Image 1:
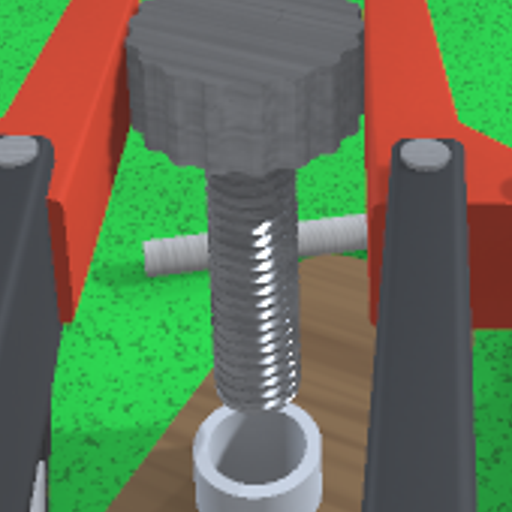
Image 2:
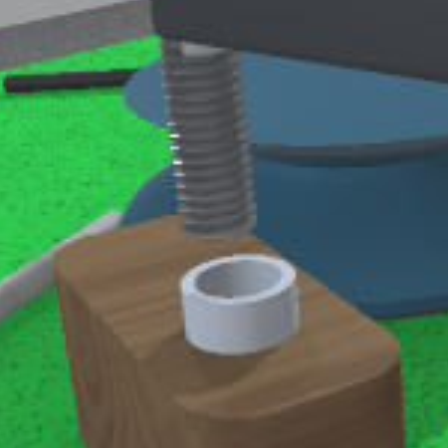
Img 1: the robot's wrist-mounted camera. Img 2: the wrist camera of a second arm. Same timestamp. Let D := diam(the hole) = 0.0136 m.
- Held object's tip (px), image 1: (257, 384)
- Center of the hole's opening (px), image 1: (257, 444)
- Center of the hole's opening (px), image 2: (238, 278)
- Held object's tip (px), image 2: (219, 226)
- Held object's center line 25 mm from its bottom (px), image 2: (201, 66)
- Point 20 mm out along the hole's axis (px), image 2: (225, 155)
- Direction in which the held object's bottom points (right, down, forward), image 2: [0.07, 0.93, 0.37]
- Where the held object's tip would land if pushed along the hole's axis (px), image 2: (224, 274)
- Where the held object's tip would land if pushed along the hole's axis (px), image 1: (259, 429)

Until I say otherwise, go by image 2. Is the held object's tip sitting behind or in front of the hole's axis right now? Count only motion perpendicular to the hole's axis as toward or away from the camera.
Behind

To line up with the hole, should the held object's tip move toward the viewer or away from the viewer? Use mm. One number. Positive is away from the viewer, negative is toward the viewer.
-2.0

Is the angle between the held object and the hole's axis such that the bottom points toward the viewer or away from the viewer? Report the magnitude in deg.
0°
